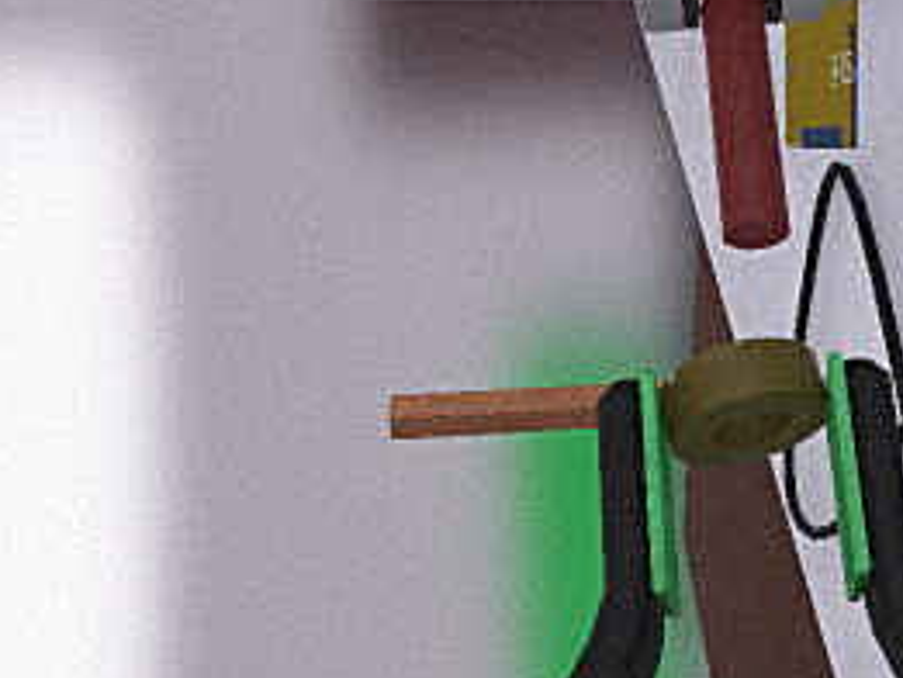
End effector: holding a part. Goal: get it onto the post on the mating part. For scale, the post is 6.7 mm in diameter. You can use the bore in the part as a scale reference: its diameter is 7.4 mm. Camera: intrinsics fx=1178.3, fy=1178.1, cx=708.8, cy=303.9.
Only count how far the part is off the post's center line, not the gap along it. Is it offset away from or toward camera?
Toward
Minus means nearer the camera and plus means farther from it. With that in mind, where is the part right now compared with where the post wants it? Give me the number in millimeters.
-1.5 mm
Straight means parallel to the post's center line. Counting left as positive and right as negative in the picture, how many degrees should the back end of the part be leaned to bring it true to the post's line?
10°
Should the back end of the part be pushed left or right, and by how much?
Left, 10°
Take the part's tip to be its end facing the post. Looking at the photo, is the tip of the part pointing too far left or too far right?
It's pointing too far left.
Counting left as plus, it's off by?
3.2 mm
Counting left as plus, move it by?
-3.2 mm
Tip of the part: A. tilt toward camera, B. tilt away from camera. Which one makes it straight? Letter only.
A
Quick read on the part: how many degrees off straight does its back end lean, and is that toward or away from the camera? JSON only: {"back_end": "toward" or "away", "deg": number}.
{"back_end": "toward", "deg": 6}
